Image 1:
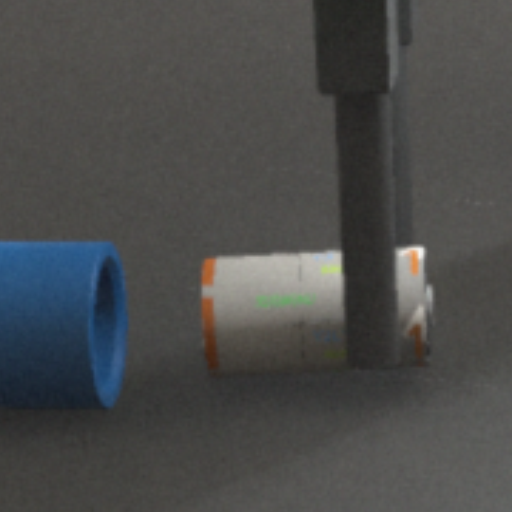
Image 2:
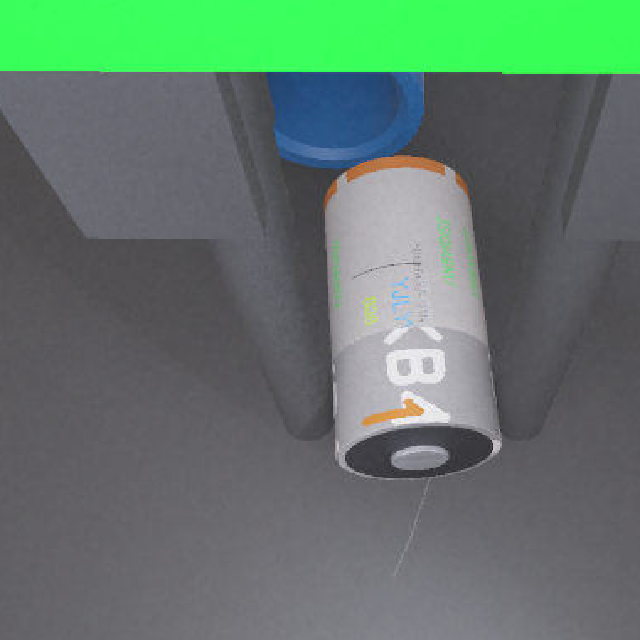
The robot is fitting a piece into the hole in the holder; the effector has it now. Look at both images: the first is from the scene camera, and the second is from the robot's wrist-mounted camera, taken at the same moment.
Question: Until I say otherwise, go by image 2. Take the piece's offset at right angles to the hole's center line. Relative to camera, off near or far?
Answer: Far

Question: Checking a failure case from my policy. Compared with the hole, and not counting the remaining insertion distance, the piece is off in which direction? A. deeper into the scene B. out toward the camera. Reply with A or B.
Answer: A

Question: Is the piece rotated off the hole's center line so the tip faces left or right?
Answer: Left

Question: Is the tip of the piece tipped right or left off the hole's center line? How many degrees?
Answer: 5 degrees left

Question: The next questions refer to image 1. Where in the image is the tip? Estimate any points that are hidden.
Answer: (208, 318)

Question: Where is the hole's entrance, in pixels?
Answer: (109, 325)

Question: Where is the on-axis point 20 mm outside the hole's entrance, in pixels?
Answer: (182, 325)

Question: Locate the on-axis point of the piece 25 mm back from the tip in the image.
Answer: (298, 313)

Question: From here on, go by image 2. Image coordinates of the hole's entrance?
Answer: (327, 108)

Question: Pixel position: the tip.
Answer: (396, 203)

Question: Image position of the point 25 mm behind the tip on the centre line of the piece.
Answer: (405, 298)

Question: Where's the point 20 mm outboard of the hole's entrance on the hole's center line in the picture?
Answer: (323, 178)

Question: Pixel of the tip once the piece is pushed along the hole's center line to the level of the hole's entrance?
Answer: (397, 119)

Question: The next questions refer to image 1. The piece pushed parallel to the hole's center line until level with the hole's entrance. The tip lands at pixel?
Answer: (123, 318)
